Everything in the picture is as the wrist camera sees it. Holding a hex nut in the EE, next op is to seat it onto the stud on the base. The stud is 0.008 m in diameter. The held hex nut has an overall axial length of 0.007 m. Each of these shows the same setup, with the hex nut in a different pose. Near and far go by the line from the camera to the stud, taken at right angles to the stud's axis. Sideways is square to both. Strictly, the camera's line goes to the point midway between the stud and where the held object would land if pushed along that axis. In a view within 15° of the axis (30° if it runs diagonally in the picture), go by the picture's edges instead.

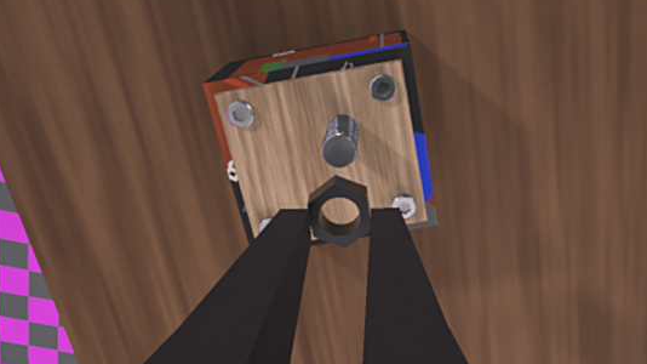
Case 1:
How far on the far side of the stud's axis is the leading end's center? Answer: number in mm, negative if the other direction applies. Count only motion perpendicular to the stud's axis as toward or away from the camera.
10.4

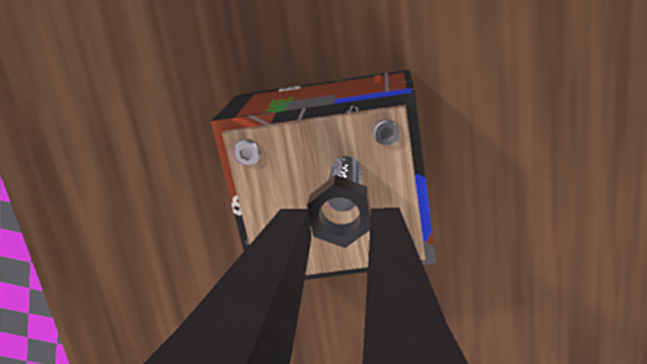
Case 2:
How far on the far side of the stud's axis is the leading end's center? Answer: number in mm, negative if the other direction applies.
0.0

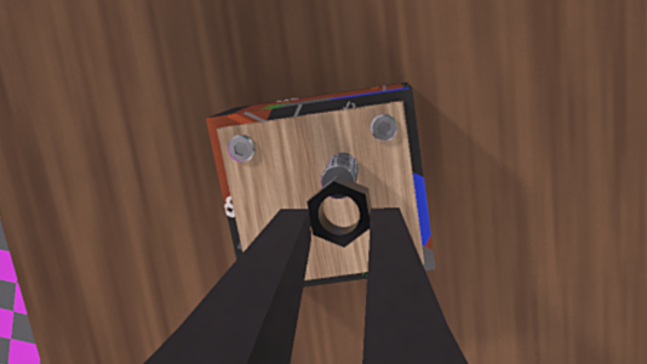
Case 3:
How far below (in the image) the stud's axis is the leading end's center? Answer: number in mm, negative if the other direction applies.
5.3

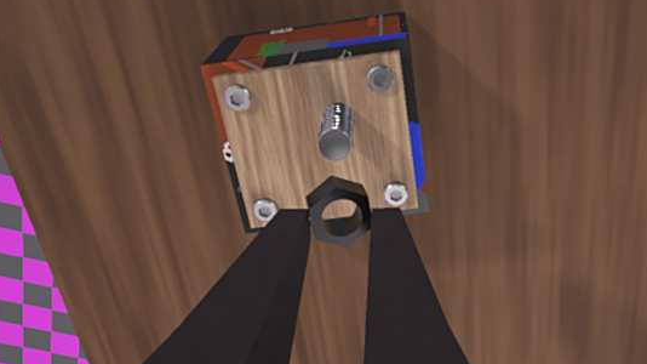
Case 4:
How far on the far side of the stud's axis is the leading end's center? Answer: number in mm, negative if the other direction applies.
9.7

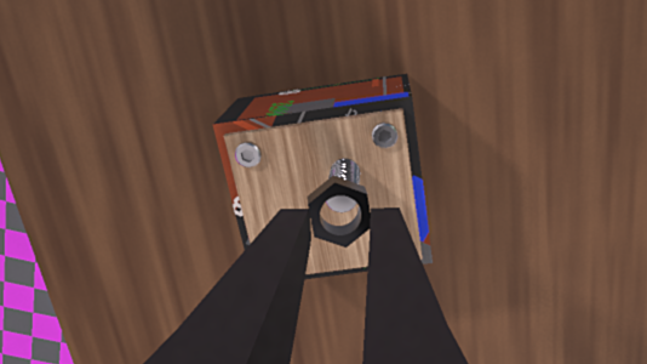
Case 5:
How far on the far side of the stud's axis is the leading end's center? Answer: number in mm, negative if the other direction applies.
-1.3

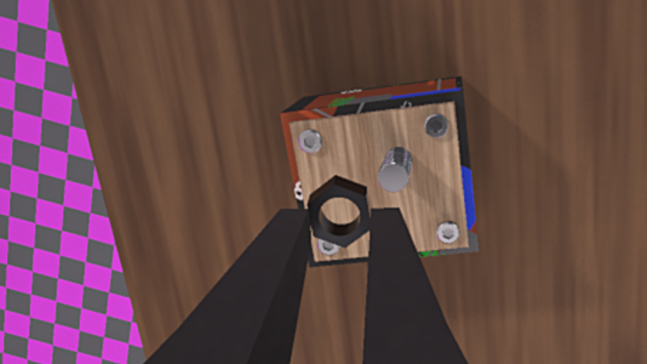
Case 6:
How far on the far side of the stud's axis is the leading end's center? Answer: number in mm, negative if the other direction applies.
3.6

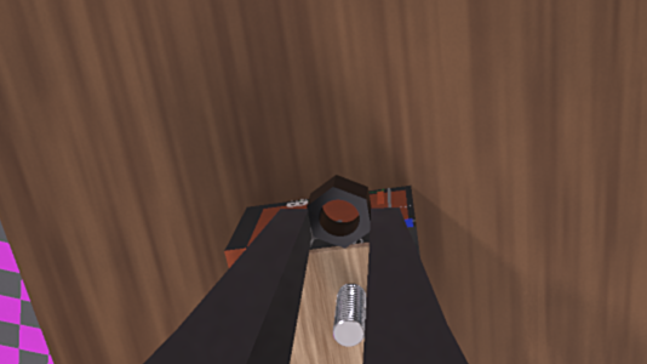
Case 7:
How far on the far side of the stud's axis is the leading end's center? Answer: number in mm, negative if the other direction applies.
-34.5

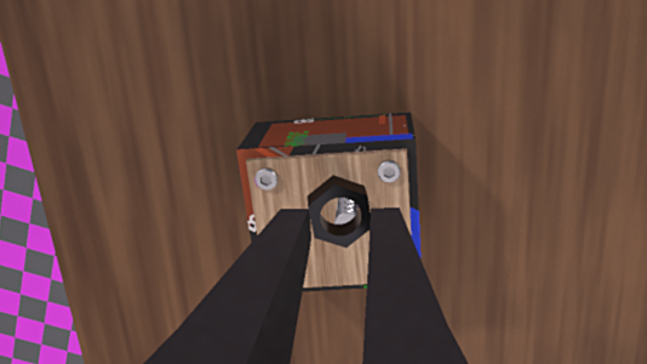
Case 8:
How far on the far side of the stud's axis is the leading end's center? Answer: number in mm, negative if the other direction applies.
-15.8
